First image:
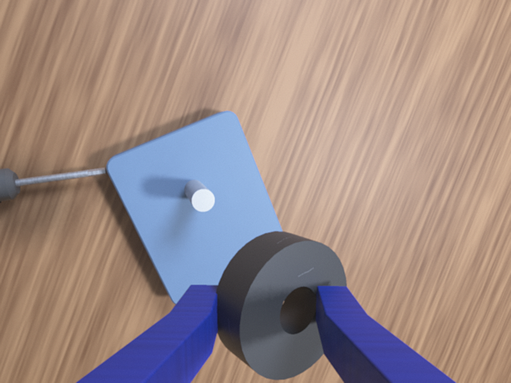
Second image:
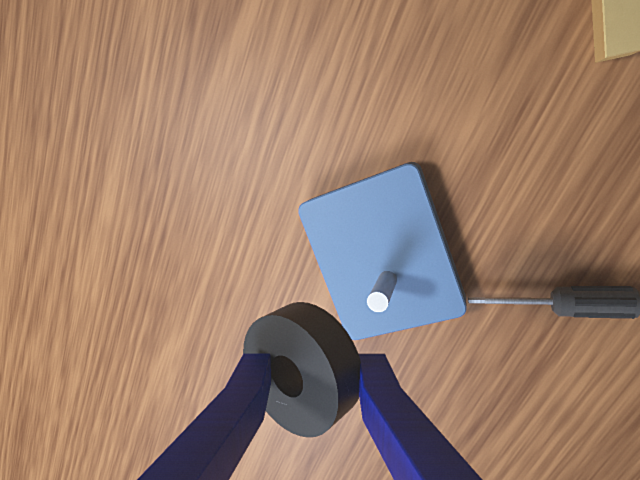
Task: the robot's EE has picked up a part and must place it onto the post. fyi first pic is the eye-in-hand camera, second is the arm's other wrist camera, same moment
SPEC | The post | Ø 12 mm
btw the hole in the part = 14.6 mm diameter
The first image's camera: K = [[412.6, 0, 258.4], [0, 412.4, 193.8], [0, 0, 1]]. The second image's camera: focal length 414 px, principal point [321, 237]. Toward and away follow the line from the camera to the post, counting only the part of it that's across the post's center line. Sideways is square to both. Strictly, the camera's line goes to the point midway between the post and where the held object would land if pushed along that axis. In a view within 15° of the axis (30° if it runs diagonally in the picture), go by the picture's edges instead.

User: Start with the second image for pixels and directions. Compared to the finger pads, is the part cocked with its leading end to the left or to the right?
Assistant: Right
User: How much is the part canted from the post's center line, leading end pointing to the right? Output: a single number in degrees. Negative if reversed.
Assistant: 19
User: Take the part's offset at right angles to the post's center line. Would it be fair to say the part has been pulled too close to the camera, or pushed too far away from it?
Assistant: pulled
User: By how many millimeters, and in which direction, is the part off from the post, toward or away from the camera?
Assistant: 10.9 mm toward the camera
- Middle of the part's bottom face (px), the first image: [269, 294]
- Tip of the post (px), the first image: [203, 200]
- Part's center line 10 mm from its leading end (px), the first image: [289, 305]
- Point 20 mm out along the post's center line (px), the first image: [209, 207]
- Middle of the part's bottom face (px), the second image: [313, 358]
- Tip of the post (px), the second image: [377, 302]
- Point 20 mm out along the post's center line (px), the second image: [370, 317]
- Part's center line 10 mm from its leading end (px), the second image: [294, 371]
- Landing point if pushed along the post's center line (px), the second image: [364, 275]
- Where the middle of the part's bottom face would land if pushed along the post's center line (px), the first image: [218, 227]
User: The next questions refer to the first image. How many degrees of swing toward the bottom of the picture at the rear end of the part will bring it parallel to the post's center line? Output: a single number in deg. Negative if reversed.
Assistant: 0
